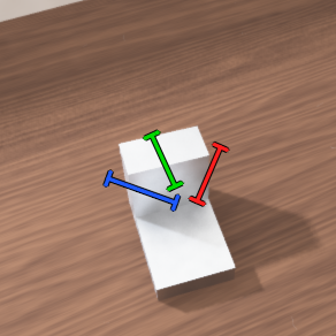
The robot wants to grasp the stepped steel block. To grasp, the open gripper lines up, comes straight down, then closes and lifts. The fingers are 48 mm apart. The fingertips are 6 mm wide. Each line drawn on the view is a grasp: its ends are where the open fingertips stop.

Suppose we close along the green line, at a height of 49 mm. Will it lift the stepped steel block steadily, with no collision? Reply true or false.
true
